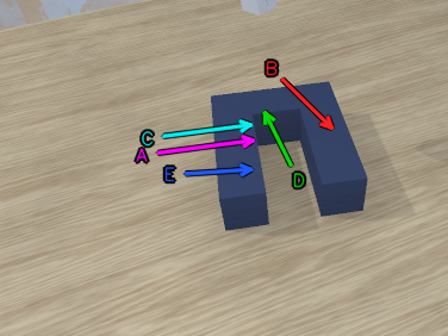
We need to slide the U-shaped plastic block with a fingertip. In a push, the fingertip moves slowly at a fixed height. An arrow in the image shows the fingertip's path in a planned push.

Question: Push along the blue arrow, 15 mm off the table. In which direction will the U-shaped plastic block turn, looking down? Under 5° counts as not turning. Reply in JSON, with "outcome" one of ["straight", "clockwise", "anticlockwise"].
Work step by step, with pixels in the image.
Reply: The push goes from (186, 173) to (250, 169).
In the image, it goes mostly right.
The center of mass is at (280, 144).
The push's line passes below the center of mass.
Pushing right, below the center of mass, turns it counterclockwise.
Answer: {"outcome": "anticlockwise"}
